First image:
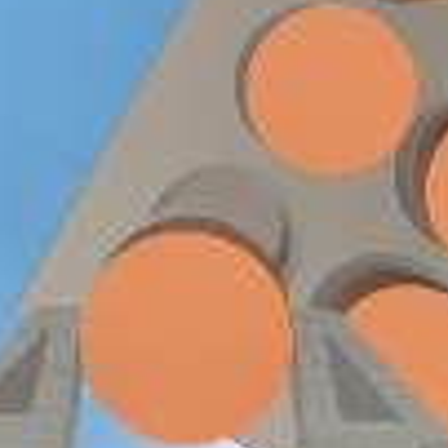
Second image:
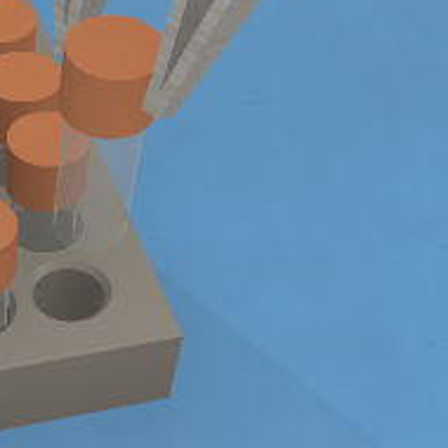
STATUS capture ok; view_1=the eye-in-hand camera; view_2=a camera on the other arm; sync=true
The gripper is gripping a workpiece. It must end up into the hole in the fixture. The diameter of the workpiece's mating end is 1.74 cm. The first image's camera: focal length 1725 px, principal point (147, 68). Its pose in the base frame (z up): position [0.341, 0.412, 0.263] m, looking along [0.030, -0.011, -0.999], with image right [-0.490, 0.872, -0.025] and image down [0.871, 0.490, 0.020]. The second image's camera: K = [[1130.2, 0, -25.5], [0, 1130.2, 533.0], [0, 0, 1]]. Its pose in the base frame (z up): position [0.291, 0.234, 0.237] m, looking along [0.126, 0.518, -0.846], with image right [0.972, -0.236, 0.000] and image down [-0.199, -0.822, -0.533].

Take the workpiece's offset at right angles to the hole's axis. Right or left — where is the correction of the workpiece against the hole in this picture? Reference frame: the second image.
Left

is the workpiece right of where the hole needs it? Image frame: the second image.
yes

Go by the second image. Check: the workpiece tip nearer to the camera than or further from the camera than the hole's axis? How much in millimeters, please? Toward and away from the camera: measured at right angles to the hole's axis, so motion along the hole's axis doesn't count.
nearer, 2.0 mm

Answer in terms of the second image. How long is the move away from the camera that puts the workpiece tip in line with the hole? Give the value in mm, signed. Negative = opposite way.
+2.0

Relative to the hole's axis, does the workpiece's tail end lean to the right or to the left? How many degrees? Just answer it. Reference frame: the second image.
right, 1°
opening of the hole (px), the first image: (224, 242)
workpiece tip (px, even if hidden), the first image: (198, 269)
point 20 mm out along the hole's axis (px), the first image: (227, 261)
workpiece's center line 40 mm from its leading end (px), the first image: (187, 323)
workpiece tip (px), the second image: (88, 227)
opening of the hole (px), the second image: (69, 289)
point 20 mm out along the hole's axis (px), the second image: (74, 230)
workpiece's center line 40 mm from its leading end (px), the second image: (109, 84)
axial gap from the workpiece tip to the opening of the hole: 23.1 mm
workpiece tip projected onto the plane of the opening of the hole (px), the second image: (81, 296)
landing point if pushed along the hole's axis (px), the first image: (197, 246)

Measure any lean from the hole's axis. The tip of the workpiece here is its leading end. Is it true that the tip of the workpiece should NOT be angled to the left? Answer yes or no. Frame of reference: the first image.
no

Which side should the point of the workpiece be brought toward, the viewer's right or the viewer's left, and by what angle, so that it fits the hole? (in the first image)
The viewer's left, 2°

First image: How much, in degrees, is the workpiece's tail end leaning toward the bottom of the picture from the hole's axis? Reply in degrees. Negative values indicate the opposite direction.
0
